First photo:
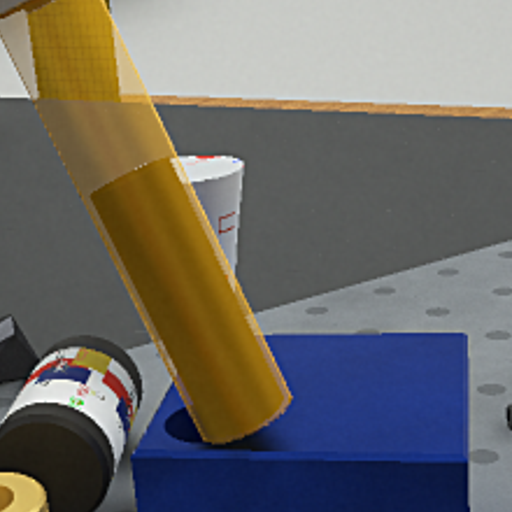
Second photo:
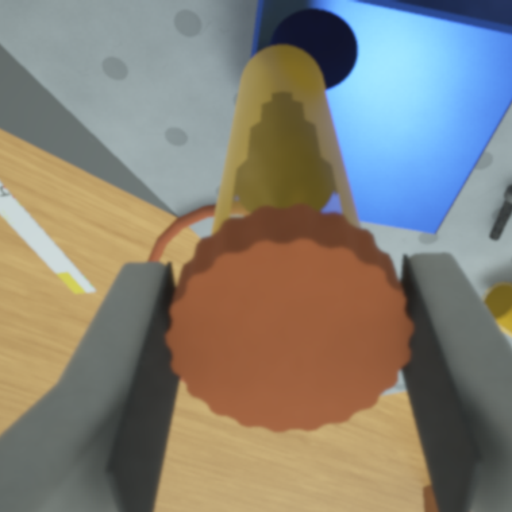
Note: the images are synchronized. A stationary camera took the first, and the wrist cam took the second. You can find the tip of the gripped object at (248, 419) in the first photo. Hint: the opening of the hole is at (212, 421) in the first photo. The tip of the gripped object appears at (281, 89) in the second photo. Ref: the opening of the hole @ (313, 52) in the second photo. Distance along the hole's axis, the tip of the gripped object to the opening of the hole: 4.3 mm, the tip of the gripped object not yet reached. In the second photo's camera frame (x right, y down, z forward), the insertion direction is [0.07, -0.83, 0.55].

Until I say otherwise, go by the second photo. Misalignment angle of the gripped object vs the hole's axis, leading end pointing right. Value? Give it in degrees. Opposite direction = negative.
-3
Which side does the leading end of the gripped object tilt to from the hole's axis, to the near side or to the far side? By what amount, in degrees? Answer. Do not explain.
21° to the far side
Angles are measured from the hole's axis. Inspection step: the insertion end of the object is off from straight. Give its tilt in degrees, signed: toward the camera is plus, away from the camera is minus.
-21°
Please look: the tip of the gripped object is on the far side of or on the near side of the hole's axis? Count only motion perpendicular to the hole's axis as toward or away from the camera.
far side
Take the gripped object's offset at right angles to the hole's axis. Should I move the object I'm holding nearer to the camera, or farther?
I should move it nearer.
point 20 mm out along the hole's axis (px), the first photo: (206, 353)
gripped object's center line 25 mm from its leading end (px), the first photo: (207, 335)
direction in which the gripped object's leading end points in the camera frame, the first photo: [0.43, 0.87, 0.24]
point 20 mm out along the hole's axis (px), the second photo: (310, 94)
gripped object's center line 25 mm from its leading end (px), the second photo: (282, 114)
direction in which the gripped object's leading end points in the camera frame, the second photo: [-0.01, -0.59, 0.80]
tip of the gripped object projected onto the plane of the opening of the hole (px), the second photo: (282, 81)
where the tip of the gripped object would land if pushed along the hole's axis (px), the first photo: (249, 434)
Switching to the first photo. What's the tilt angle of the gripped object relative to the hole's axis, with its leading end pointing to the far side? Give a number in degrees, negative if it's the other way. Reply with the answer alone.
-6
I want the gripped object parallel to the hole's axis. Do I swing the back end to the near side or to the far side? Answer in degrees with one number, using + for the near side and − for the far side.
6
